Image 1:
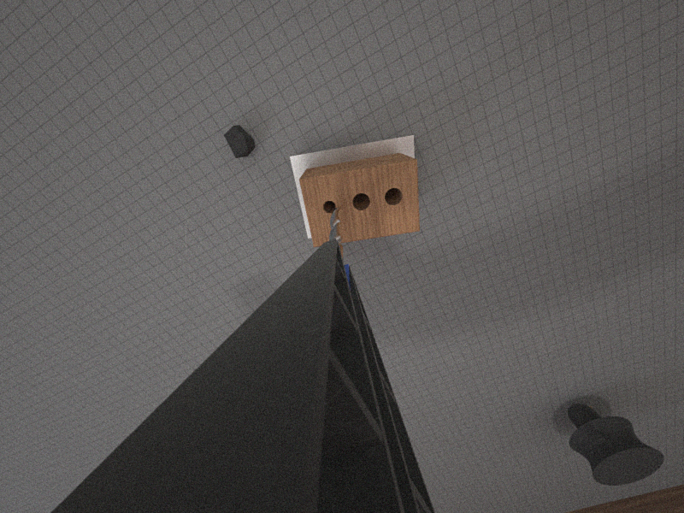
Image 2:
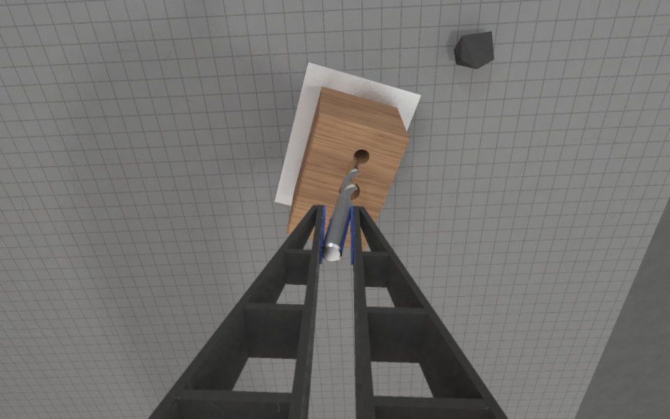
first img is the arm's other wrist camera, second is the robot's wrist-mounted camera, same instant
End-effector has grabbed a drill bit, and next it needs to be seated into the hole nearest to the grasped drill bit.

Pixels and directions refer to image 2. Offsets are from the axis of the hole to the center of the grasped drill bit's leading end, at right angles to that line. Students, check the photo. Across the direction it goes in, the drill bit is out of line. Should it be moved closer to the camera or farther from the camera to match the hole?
Closer
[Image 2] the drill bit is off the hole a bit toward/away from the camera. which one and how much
away, 2 mm
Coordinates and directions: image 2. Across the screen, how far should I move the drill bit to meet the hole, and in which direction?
3 mm to the right
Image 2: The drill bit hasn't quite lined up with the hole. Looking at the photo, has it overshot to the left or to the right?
It has overshot to the left.
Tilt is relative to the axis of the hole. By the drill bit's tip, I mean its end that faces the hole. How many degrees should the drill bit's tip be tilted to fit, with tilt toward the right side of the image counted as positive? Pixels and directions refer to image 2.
-7°
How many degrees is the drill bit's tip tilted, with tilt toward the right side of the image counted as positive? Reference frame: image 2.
7°
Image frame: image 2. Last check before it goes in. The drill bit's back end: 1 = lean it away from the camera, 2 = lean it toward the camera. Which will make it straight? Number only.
1
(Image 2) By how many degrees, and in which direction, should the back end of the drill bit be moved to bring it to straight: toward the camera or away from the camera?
5°, away from the camera
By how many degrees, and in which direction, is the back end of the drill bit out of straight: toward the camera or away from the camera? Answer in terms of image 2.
5°, toward the camera
